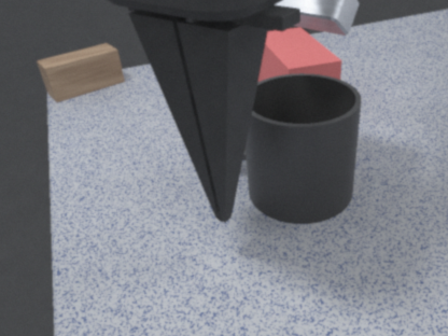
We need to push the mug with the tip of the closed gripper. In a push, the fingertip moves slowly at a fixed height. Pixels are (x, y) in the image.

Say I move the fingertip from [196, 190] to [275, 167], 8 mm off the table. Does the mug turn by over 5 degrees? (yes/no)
yes
